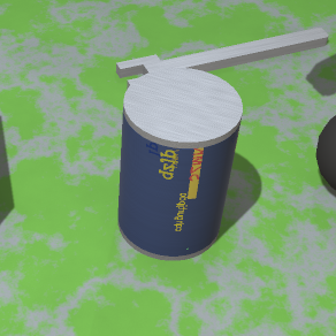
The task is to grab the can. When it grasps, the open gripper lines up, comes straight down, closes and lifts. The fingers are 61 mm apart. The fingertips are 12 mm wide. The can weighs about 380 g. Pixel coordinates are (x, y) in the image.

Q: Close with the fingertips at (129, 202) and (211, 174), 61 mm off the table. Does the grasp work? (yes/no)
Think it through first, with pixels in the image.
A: Way in: a finger hits the can at (216, 110).
Answer: no
